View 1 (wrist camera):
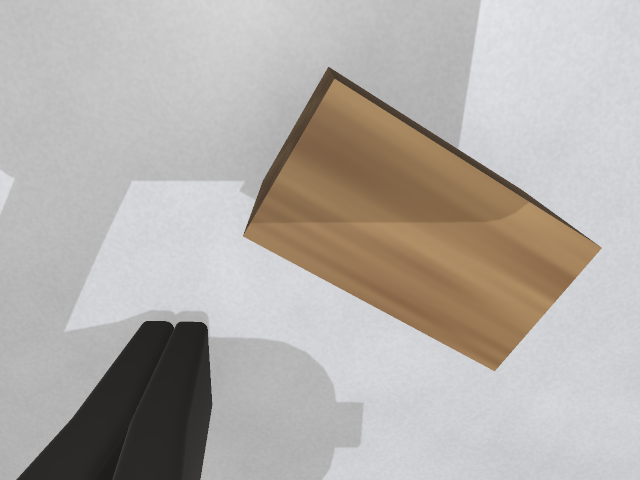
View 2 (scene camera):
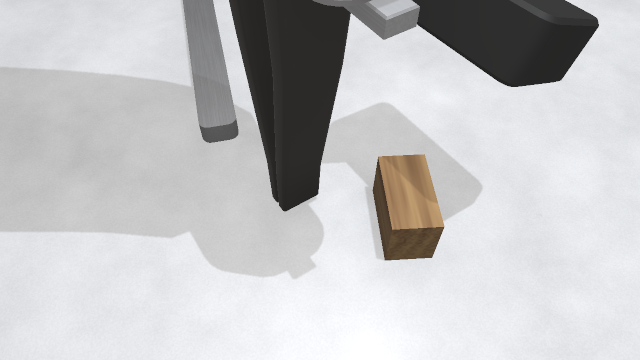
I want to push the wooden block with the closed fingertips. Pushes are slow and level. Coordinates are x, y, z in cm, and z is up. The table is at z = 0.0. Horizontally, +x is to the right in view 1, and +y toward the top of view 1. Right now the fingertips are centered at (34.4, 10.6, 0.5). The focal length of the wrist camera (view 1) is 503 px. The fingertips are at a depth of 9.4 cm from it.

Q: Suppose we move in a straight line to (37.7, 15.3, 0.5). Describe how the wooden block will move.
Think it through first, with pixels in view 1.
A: The push goes from (178, 367) to (363, 107).
In view 1, it goes mostly up.
The center of mass is at (406, 209). Projected to the push's height, it's at (397, 193).
The push's line passes left of the center of mass.
Pushing up, left of the center of mass, turns it clockwise.
Answer: It slides, and turns clockwise by about 60° (seen from above).

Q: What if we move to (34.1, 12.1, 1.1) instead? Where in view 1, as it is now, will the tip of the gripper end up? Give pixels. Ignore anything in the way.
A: (140, 314)

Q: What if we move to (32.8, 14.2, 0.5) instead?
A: (55, 183)
